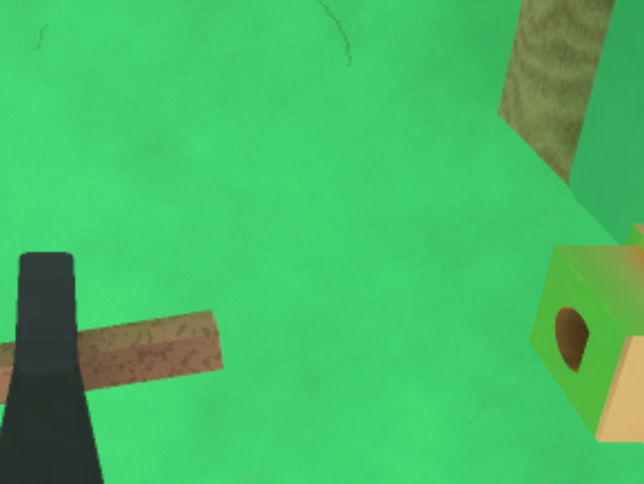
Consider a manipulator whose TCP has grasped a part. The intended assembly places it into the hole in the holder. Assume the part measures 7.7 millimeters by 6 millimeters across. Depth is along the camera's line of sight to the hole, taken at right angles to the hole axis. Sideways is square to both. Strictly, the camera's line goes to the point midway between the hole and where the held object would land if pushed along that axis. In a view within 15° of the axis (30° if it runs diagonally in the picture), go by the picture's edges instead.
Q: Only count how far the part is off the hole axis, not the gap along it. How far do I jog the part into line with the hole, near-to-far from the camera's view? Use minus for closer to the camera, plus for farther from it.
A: -6.4 mm

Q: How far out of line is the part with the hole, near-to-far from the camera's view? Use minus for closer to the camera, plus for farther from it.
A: +6.4 mm

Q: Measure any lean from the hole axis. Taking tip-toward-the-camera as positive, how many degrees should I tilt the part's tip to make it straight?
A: -5 degrees

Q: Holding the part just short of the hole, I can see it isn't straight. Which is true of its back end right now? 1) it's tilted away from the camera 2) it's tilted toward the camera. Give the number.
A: 1

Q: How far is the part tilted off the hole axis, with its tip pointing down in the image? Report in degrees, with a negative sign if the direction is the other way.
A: -9

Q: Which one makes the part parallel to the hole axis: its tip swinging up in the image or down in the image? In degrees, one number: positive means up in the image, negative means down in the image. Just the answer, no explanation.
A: -9

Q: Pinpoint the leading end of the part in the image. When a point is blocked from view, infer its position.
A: [218, 339]

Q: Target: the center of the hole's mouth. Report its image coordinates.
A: [573, 339]

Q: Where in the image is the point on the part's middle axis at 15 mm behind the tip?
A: [108, 356]

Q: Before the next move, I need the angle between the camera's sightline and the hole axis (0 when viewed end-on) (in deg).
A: 61

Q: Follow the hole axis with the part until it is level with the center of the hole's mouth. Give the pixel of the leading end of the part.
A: [546, 341]

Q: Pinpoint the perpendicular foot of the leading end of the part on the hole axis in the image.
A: [226, 337]
